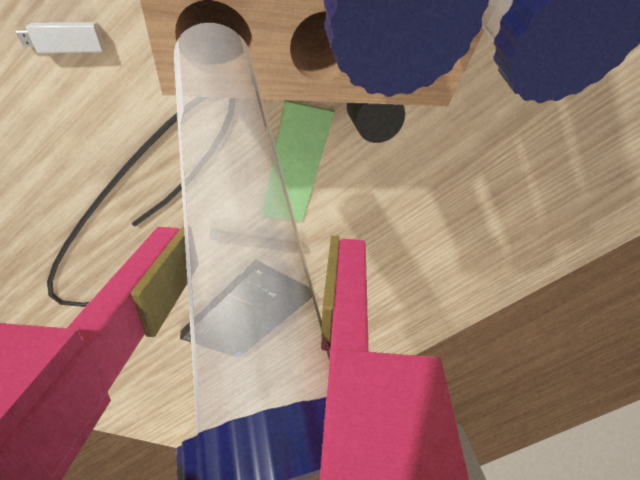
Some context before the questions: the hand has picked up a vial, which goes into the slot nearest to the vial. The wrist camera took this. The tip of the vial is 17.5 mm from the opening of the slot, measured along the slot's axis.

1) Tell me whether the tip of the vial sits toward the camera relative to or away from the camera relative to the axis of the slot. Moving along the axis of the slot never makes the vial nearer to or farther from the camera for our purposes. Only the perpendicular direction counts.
Toward
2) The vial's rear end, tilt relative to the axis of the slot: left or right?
Right
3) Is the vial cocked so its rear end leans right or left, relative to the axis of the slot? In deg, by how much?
6° right
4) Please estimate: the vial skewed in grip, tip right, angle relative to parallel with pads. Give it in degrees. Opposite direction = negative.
-19
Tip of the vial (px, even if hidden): [213, 60]
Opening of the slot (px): [215, 40]
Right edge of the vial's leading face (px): [247, 64]
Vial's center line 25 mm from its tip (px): [220, 100]
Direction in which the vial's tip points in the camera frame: [-0.26, -0.81, 0.53]
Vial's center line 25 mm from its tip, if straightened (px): [212, 100]
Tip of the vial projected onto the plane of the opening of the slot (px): [214, 37]
